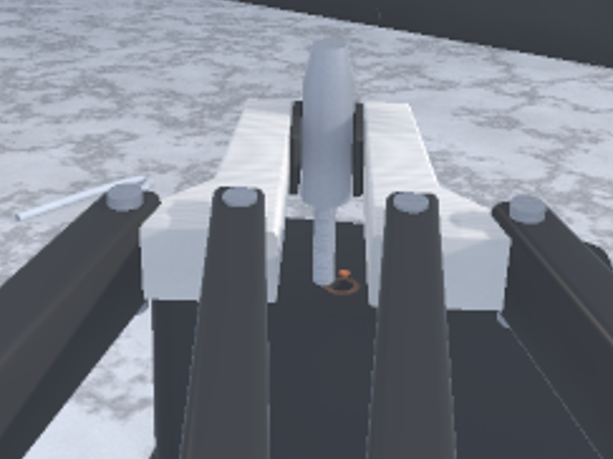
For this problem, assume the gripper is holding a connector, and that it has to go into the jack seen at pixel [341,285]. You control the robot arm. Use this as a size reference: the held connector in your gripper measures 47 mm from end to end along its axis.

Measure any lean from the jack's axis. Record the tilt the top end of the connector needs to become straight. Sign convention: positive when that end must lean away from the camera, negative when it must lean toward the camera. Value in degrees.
7.8°

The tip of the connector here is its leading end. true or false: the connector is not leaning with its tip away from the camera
false

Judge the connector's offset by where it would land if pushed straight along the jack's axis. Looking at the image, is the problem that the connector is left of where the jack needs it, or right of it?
It's left of it.

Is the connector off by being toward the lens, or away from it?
Toward the lens, 12 mm.

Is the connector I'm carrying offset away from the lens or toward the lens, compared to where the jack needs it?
It's offset toward the lens.
